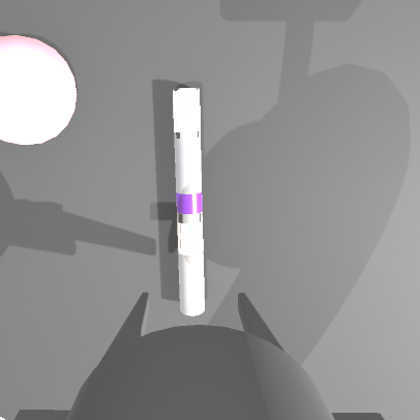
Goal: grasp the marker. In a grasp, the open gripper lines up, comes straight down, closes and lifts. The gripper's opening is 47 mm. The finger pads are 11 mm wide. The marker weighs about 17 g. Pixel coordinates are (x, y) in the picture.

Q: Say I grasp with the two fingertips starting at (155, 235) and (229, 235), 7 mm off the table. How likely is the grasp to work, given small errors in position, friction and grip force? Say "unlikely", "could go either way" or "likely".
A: likely
